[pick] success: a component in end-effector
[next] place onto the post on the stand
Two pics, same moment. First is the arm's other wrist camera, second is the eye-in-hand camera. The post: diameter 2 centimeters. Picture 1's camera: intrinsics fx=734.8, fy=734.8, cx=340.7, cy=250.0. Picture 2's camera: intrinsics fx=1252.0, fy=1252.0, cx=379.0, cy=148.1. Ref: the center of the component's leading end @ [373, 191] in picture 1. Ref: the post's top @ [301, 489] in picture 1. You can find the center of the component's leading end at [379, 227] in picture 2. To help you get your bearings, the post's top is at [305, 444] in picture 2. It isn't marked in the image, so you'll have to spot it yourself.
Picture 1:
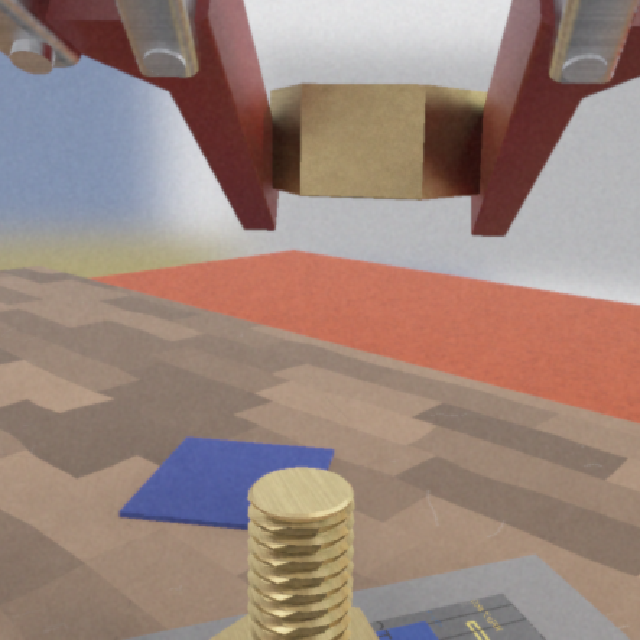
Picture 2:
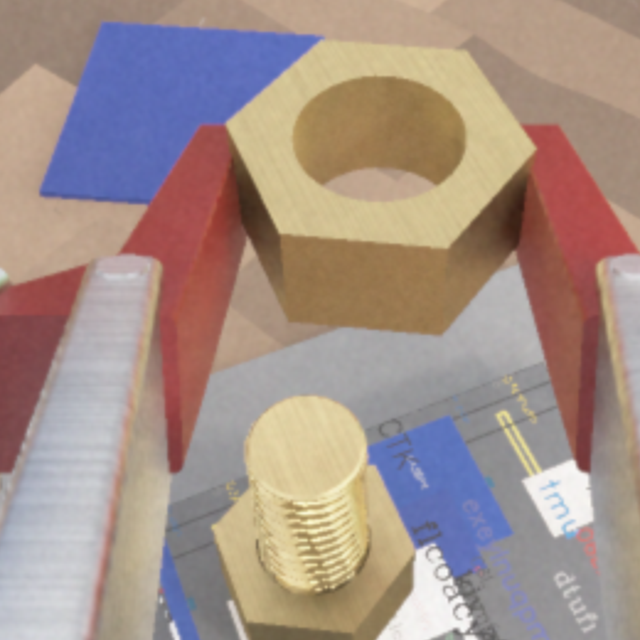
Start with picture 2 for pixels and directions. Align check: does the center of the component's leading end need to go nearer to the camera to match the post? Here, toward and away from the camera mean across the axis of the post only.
no

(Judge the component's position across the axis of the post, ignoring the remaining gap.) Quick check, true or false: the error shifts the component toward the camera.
True
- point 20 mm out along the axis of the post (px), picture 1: [303, 385]
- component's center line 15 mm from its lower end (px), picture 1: [375, 103]
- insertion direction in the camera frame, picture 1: [-0.02, 0.99, 0.15]
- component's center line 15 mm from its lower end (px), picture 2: [379, 147]
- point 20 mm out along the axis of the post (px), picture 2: [299, 376]
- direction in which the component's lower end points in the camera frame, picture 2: [0.00, 0.68, 0.73]
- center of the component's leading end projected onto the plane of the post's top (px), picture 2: [379, 447]
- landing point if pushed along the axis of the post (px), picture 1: [365, 493]

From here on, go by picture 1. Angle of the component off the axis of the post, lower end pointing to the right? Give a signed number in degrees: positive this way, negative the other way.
0

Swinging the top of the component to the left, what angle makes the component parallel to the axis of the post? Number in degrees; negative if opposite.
0

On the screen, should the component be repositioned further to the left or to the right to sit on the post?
It should be repositioned further to the left.

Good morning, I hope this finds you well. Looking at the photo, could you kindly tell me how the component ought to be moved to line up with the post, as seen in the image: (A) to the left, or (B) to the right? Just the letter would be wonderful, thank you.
A
